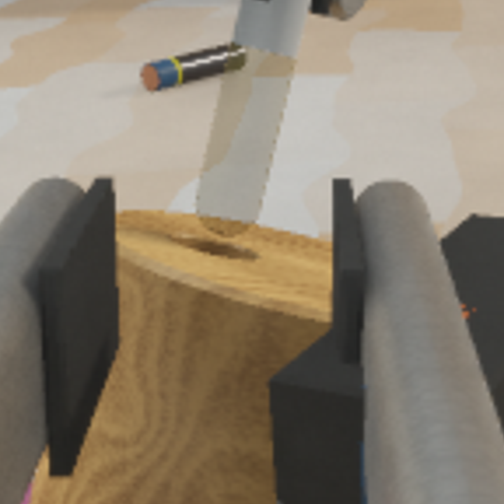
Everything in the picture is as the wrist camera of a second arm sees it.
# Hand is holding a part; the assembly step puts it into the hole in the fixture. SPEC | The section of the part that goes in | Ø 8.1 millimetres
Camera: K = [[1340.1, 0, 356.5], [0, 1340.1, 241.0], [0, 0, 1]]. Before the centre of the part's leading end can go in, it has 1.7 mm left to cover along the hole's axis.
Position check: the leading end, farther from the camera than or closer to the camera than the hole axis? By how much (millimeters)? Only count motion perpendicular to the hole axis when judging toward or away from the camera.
Can't tell exactly from this view: probably between 4.0 mm closer and 7.0 mm farther. I'd look again from closer, or from another side.

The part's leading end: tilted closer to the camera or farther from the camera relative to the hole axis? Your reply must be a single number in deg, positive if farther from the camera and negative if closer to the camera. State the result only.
0

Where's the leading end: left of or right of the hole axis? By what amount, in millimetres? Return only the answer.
right, 0.5 mm

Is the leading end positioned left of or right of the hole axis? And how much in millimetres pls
right, 0.5 mm

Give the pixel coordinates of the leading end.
(220, 234)

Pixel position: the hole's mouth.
(213, 246)

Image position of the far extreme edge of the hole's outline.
(215, 239)

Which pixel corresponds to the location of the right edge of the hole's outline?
(257, 256)

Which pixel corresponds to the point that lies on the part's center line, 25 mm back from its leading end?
(267, 37)

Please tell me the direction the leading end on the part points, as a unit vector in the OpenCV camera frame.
[-0.24, 0.96, 0.15]

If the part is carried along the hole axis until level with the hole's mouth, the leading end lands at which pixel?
(217, 247)

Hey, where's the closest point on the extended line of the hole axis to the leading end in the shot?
(217, 233)
